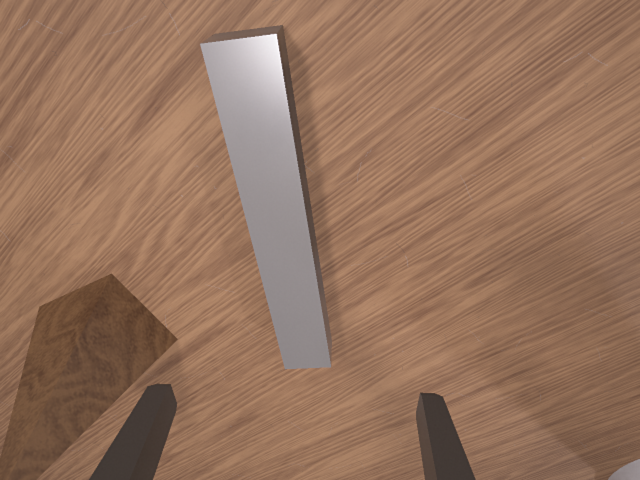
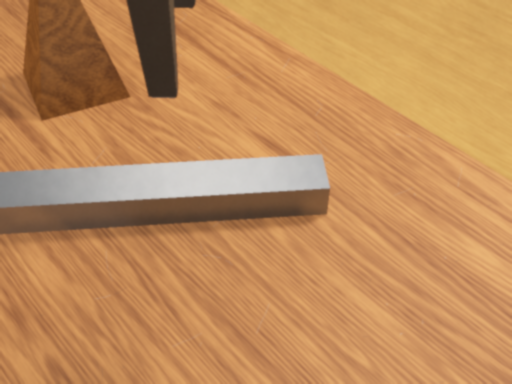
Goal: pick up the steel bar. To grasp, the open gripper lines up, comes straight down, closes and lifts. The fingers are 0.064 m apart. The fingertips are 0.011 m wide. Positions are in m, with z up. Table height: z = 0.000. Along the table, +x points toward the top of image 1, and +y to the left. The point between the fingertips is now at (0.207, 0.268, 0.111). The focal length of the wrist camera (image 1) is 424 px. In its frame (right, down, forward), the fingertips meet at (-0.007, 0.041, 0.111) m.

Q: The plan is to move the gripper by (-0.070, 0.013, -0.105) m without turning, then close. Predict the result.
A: It swings in the fingers, since they grip too far from its center of mass.
